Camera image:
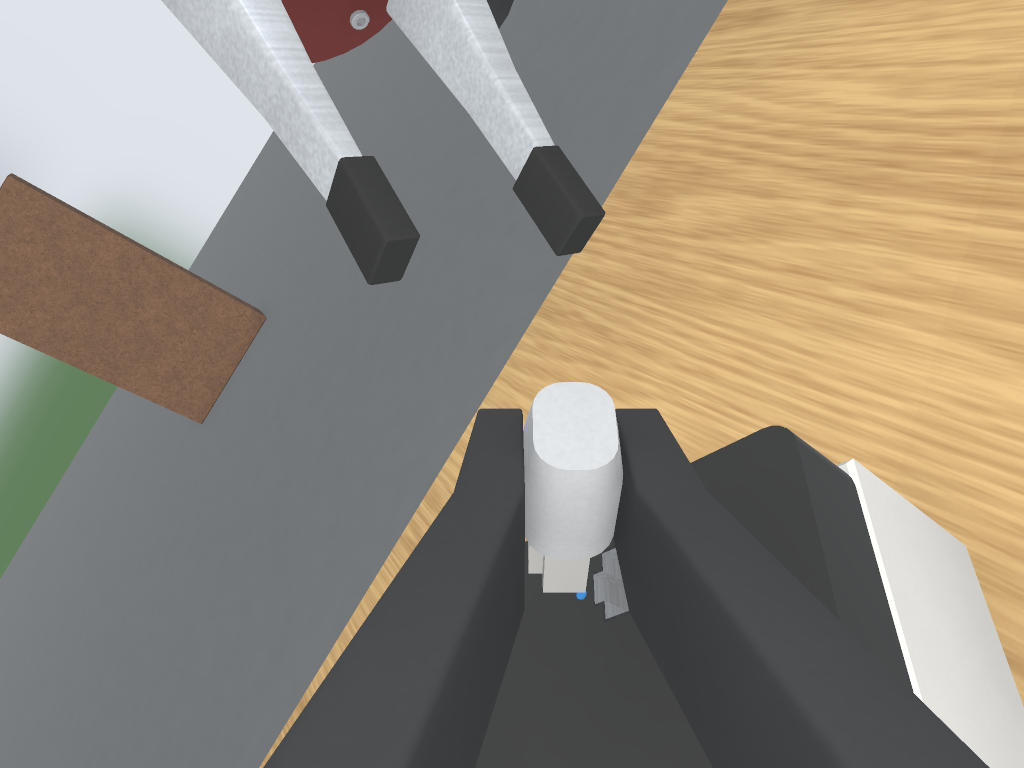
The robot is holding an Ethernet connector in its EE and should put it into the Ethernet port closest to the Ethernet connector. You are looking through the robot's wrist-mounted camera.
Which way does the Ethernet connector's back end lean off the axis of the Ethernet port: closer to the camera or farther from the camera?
closer
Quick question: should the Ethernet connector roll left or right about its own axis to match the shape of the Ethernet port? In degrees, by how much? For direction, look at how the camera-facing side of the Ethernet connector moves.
3 degrees left
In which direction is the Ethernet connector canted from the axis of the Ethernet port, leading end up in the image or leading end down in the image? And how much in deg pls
29 degrees down
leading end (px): (562, 560)
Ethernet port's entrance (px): (619, 579)
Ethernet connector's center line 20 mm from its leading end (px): (568, 488)
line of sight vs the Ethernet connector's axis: 30 degrees
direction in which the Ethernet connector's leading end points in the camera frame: [0.00, 0.67, 0.74]
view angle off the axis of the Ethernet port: 45 degrees
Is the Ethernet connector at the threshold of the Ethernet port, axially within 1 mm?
no
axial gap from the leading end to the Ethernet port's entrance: 13.3 mm
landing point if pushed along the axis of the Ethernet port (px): (617, 586)
